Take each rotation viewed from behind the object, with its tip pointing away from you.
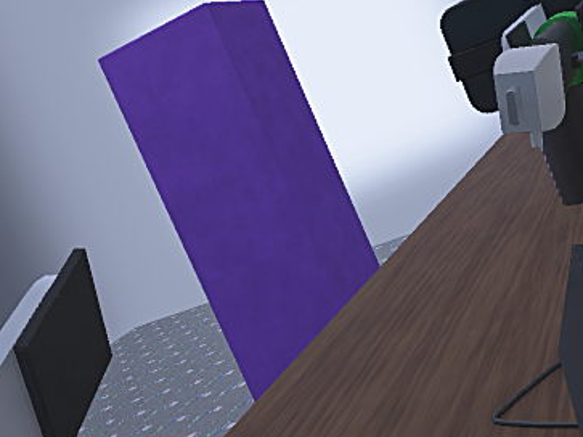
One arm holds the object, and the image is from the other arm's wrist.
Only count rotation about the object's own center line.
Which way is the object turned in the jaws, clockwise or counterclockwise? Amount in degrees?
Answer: counterclockwise, 13 deg
